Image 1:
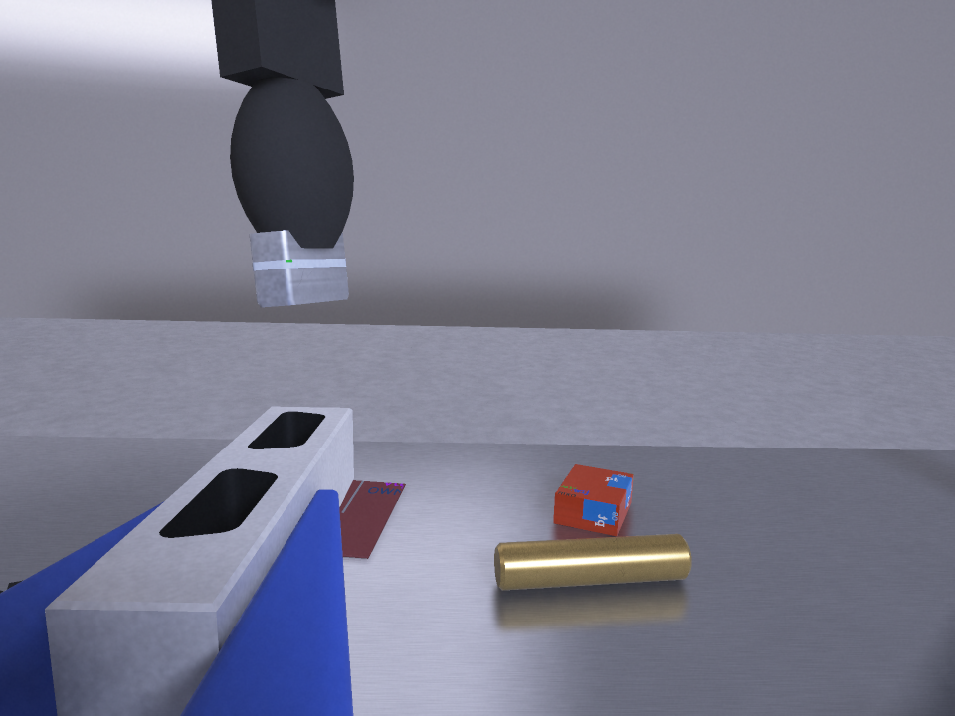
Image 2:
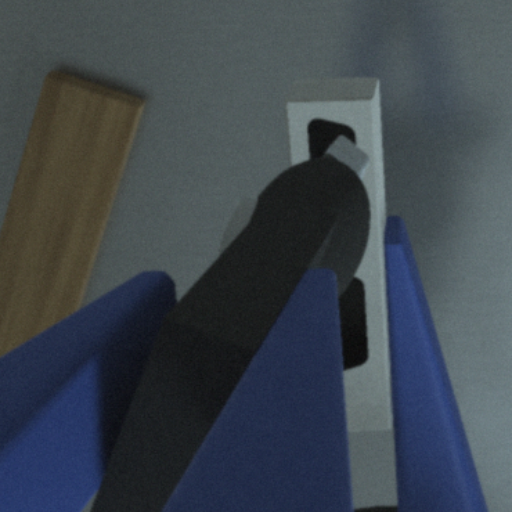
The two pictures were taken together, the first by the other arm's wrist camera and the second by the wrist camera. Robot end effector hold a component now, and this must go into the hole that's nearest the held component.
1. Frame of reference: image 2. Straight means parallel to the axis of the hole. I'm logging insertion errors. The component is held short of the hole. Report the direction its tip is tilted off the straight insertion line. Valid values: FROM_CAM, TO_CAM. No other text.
FROM_CAM
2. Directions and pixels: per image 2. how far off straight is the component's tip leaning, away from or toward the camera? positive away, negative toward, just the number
+3°
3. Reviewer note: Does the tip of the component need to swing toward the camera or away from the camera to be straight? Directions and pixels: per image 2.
The tip needs to swing 3° toward the camera.
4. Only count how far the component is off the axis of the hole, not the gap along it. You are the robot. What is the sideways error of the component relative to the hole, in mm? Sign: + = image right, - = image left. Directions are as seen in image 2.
+1.3 mm
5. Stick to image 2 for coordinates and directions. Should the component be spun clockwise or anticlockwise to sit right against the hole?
anticlockwise
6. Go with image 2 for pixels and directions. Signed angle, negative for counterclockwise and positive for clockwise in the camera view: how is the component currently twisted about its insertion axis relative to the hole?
24°
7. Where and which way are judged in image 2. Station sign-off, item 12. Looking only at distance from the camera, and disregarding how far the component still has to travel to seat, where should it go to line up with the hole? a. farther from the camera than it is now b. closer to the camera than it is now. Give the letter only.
a
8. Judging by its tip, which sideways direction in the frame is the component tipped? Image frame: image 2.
Right
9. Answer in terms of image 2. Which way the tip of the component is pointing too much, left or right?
It points too much to the right.
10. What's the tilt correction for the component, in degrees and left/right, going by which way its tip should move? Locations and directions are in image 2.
6° left
